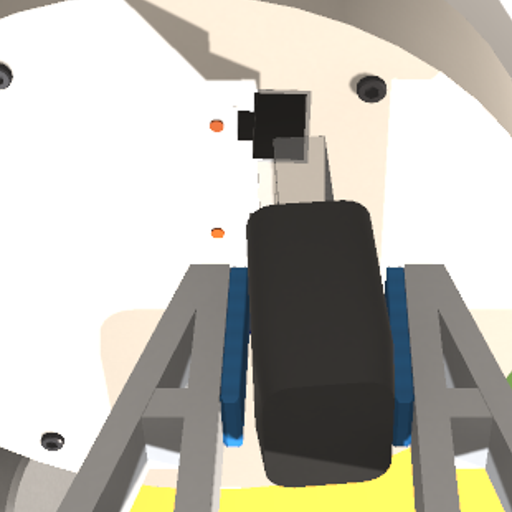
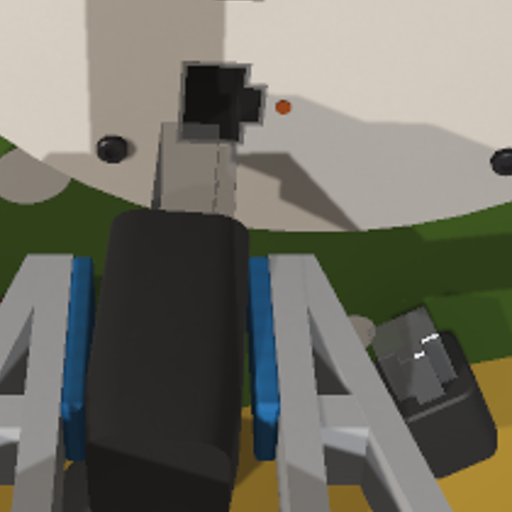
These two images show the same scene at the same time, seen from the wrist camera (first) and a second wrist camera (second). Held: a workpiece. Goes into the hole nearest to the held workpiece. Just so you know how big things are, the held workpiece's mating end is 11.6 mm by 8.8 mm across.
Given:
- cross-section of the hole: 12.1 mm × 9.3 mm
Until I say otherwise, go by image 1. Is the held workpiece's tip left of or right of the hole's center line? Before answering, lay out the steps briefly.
Tip at (299, 170), hole at (279, 126)
Gap along the axis ≈ 8.6 mm
Pushed straight in, it lands at (300, 125)
Its miss has a component of 21.1 px right
Scale that way ≈ 7.27 px/mm
Offset = 21.1 / 7.27 = 2.9 mm
So: right
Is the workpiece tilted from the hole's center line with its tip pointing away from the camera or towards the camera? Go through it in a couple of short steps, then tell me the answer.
If it were straight, the workpiece would be seen about 44° from end-on
It's seen about 41° from end-on
Its tail end leans 44 - 41 = 3° towards the camera, so its tip points away from the camera
So: away
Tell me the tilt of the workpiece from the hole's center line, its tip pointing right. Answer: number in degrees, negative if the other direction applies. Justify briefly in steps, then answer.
Tip at (299, 170)
30 mm back along its center line: (319, 354)
If it were straight, that would be at (295, 365)
The difference has a component of 23.3 px right
At about 9.2 px/mm, that's 23.3 / 9.2 = 2.5 mm
Its tail end leans asin(2.5 / 30) = 5° that way, so its tip points left
So: -5
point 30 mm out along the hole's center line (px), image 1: (271, 303)
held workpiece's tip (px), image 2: (190, 156)
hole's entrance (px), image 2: (213, 103)
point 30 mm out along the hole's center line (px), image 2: (221, 303)
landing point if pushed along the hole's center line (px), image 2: (189, 105)
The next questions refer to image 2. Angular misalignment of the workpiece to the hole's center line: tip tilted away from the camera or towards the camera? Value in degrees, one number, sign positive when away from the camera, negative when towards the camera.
-3
